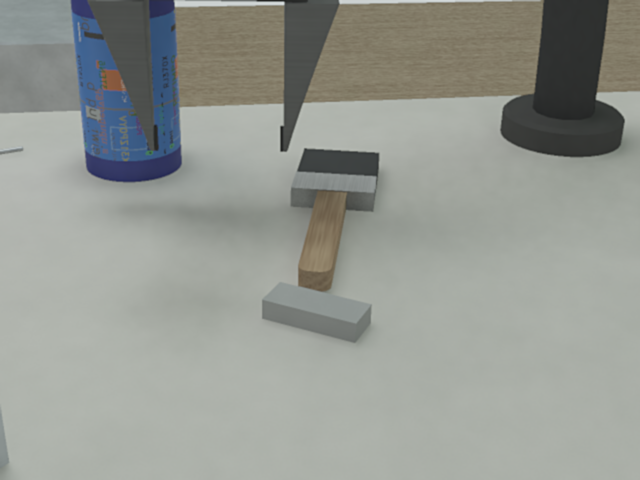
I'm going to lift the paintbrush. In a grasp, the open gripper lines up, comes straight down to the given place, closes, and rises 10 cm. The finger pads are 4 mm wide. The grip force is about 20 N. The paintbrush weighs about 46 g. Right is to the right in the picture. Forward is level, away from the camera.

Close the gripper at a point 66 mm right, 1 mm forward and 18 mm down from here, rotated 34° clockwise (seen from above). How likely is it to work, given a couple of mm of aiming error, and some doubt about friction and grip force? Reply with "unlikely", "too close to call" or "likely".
unlikely
